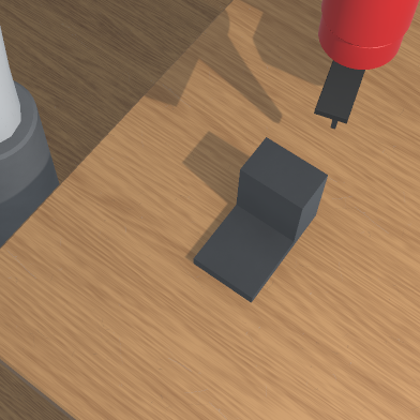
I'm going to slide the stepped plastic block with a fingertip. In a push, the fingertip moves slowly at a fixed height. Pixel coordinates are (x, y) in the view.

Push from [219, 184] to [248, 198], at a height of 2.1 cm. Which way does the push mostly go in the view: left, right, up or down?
right

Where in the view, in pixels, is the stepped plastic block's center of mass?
[272, 206]

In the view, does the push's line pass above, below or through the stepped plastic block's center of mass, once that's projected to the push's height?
Through it

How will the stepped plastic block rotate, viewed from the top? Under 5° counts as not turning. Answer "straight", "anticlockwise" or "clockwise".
straight
